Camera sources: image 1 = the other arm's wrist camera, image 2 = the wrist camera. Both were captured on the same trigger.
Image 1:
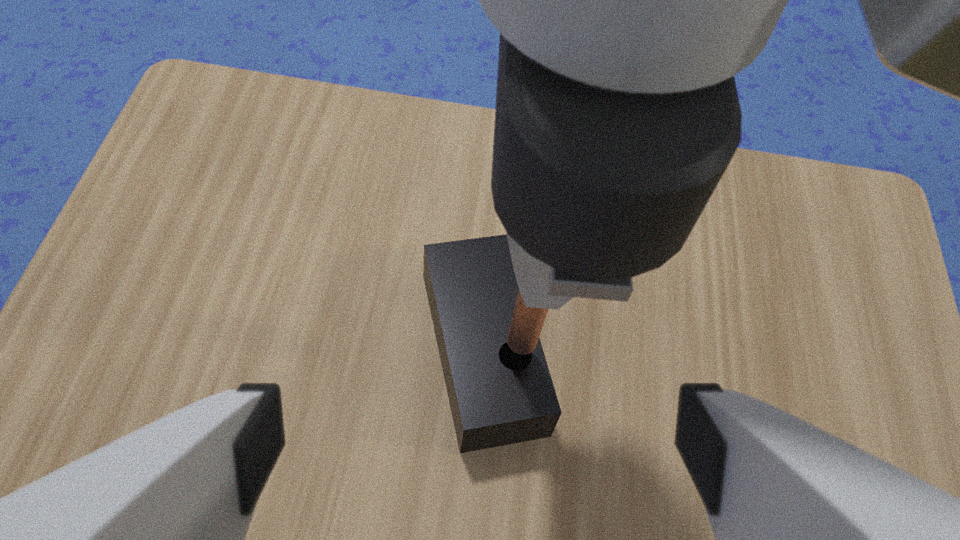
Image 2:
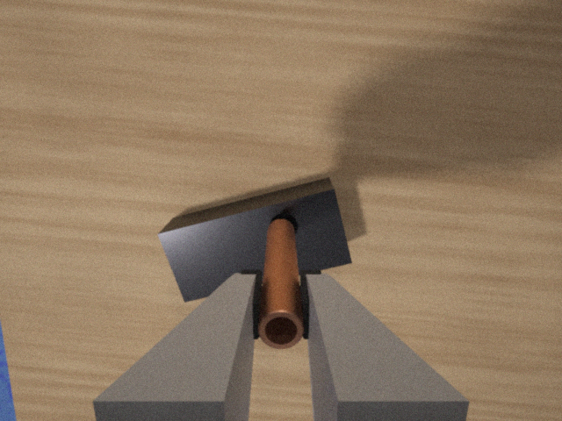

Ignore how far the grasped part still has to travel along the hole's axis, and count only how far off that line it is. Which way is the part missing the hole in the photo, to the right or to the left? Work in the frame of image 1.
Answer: It's missing it to the right.
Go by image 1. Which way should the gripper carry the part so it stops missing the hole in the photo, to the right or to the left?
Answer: It should carry it to the left.
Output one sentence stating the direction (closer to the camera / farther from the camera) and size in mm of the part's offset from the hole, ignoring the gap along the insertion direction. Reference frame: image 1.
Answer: The part is 1.4 mm farther from the camera.
